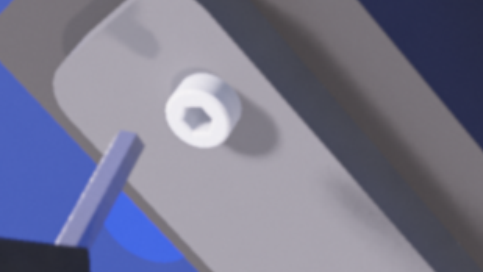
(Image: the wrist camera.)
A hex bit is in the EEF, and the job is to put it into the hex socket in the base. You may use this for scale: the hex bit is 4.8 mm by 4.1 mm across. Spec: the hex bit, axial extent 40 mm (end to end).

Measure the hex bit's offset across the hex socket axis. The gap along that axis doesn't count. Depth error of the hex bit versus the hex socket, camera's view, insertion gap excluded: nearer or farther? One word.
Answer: nearer

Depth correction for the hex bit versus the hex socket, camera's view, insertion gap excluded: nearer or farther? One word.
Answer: farther

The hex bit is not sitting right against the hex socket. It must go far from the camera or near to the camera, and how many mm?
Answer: Far from the camera, by 1.1 mm.

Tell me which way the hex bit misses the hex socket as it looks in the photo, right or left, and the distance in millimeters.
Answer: Left, 5.9 millimeters

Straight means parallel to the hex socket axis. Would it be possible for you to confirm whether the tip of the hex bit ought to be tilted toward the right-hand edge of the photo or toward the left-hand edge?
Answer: It ought to be tilted toward the right-hand edge.

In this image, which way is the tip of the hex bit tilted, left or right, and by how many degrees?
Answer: Left, 7 degrees

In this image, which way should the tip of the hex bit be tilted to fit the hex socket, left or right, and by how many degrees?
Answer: Right, 7 degrees

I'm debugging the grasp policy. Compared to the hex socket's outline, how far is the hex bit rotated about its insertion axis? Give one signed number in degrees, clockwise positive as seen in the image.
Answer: 17°

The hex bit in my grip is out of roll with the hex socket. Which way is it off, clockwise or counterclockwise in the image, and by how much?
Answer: Clockwise, by 17°.

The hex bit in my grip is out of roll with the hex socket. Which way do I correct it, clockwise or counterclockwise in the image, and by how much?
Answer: Counterclockwise, by 17°.

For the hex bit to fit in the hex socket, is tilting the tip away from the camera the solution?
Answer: Yes

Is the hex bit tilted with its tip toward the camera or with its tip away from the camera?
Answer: It's tilted 3° with its tip toward the camera.
